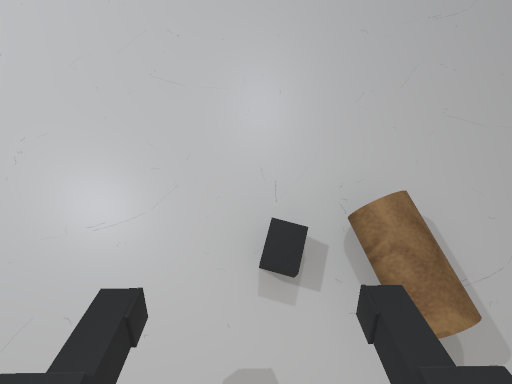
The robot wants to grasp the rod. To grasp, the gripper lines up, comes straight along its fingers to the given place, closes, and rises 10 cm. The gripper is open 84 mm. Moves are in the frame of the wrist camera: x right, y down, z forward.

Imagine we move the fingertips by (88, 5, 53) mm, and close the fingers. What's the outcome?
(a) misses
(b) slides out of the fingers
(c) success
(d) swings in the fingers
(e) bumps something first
c

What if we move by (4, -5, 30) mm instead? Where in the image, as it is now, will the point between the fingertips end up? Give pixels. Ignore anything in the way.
(261, 269)

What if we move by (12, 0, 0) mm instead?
(282, 300)
